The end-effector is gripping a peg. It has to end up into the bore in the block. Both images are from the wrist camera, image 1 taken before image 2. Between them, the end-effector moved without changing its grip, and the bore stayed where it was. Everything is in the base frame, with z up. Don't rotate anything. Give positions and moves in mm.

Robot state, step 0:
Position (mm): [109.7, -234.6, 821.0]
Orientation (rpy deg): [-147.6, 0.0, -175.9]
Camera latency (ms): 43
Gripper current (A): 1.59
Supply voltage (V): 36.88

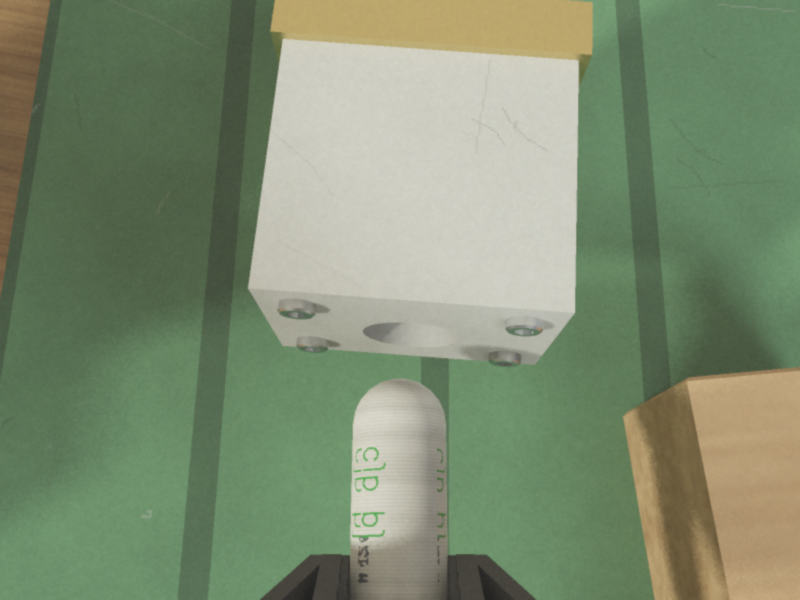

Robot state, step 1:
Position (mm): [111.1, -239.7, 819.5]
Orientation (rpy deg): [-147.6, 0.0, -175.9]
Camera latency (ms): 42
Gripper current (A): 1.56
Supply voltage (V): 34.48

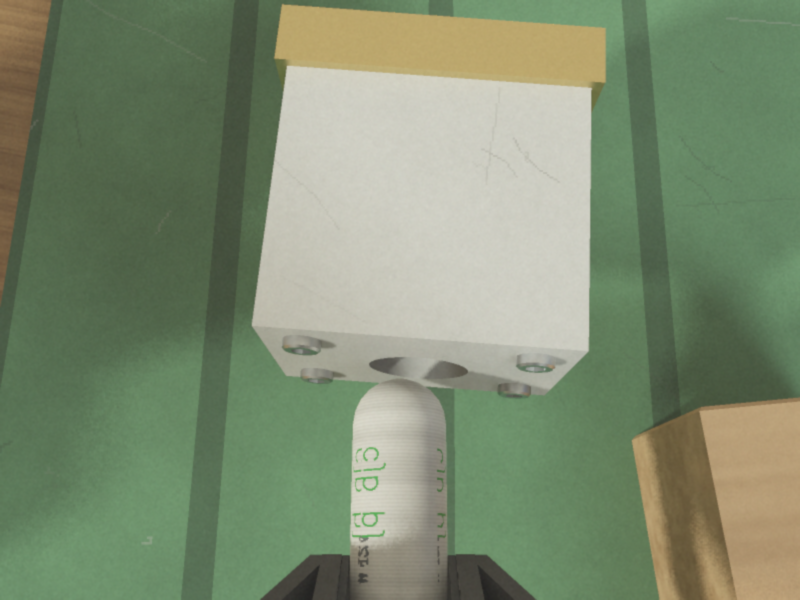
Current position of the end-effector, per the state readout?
[111.1, -239.7, 819.5]
